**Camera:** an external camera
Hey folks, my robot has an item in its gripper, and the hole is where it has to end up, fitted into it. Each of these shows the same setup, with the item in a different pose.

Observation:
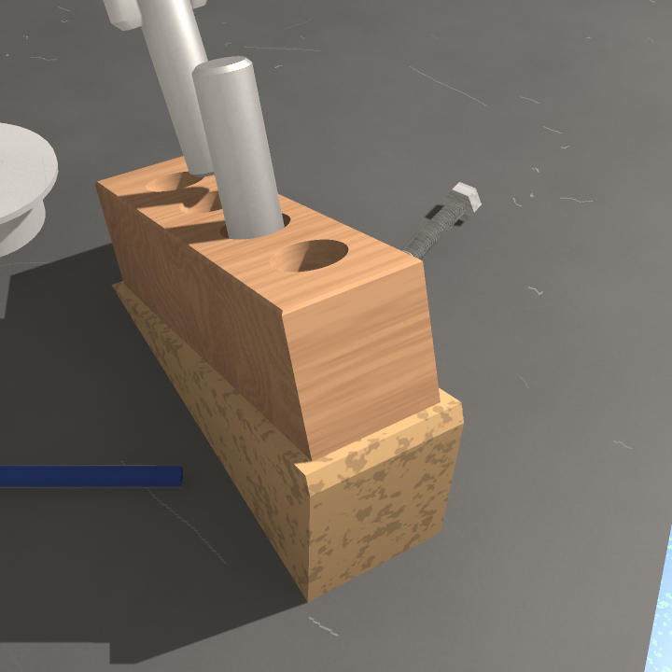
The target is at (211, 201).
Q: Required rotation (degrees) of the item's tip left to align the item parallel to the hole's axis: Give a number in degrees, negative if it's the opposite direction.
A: +5
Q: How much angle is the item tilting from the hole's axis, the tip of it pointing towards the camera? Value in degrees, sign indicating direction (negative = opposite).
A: +2

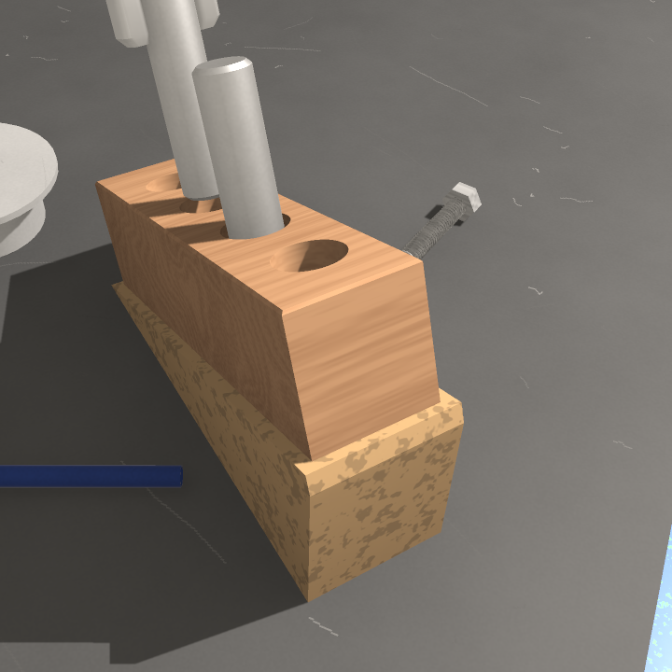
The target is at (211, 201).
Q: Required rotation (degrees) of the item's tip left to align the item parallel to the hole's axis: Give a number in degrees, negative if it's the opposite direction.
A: 0
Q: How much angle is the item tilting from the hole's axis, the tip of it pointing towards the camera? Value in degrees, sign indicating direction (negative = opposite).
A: 0

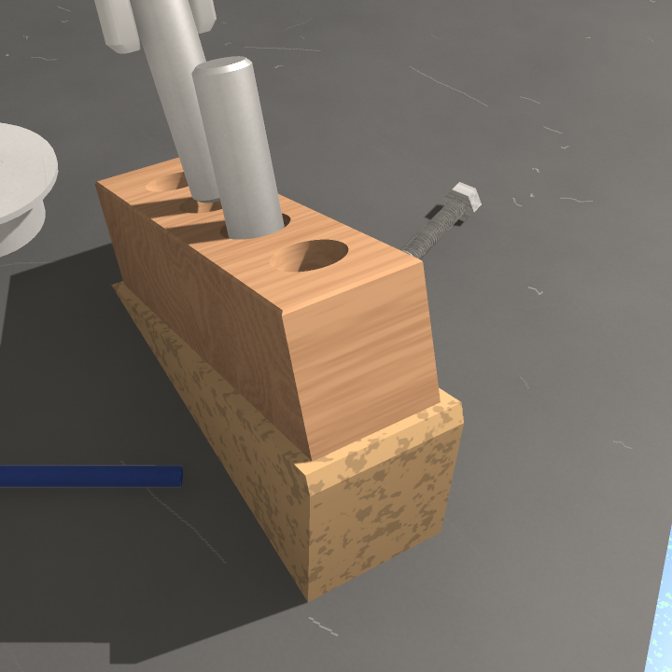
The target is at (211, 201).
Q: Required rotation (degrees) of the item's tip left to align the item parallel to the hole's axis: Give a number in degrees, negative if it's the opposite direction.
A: +4
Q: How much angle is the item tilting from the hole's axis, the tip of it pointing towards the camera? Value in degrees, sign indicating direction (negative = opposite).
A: -2

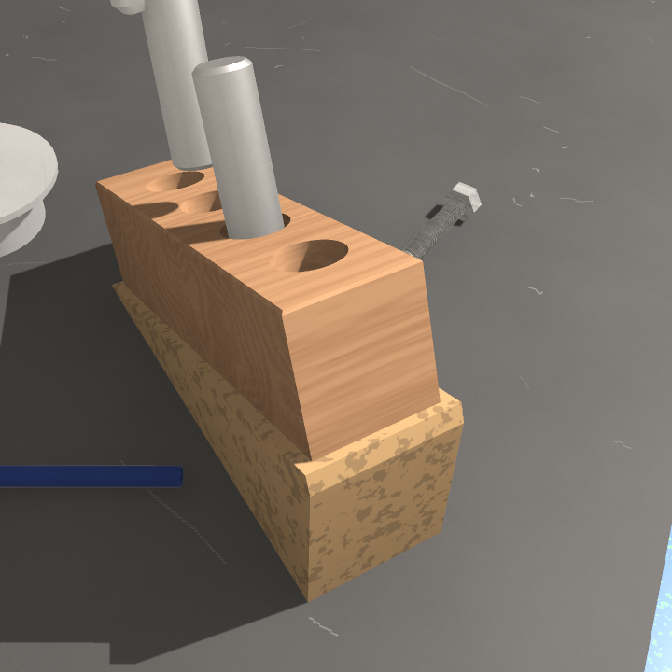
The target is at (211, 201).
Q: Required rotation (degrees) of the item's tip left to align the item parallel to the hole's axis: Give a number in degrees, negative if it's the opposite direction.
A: -2
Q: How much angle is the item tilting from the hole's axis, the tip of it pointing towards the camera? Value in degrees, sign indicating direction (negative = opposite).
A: 0

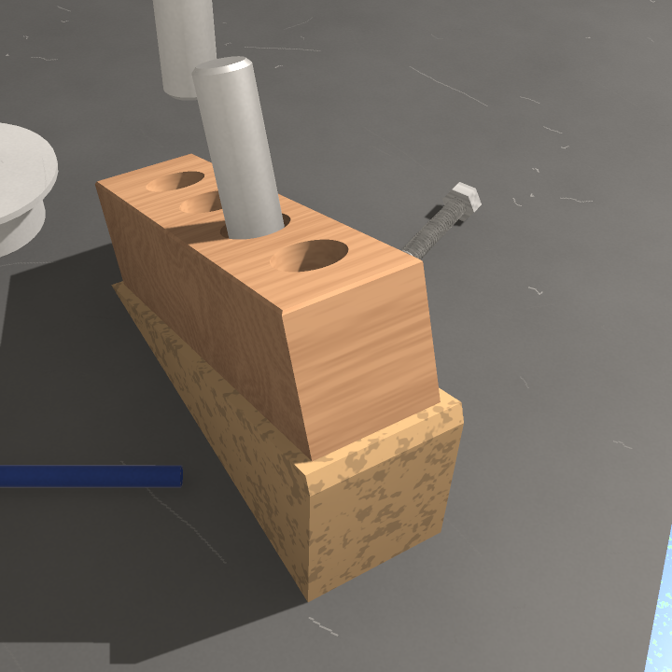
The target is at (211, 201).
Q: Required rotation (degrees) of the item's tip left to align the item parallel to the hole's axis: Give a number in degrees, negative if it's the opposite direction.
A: -7
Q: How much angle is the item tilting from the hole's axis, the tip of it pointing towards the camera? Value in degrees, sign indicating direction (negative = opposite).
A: -11

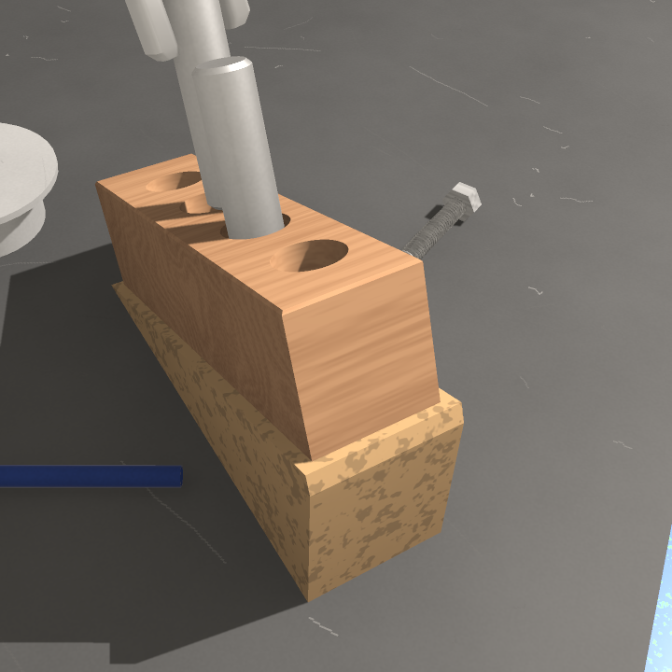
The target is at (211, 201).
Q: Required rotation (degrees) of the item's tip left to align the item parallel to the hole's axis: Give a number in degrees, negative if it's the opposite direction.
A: 0
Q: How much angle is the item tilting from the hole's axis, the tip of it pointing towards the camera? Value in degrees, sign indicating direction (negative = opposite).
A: 0

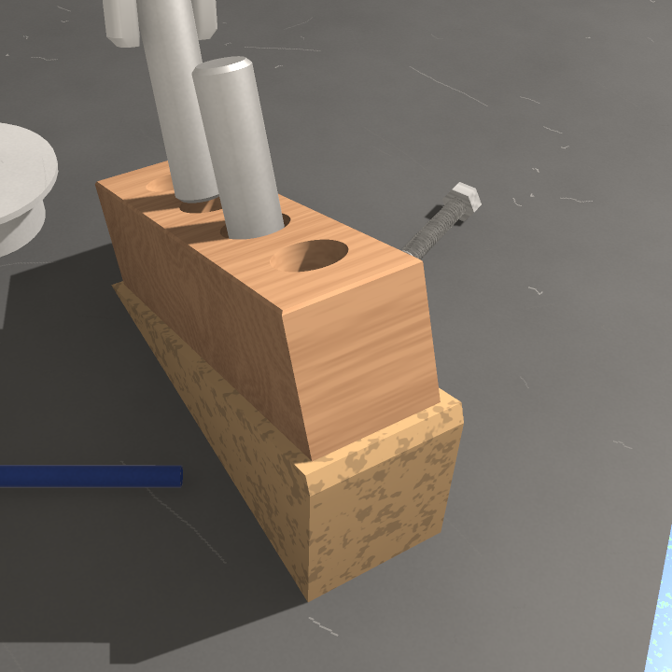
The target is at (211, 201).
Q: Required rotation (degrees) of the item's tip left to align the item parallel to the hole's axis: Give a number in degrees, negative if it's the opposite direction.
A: -2
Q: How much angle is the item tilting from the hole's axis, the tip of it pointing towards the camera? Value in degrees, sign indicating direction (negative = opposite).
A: 0

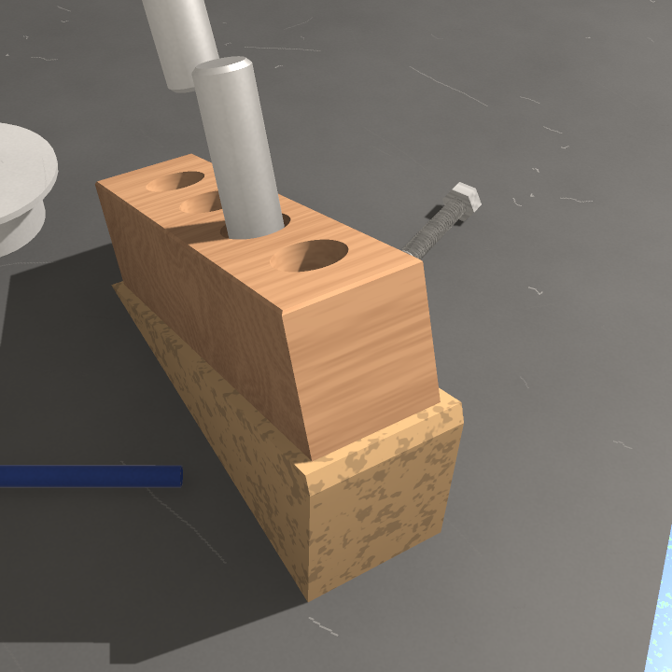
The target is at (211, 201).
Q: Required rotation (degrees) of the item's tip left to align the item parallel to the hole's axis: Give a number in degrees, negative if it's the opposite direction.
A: +3
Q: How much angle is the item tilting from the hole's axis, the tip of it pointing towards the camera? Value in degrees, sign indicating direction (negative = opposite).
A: -1
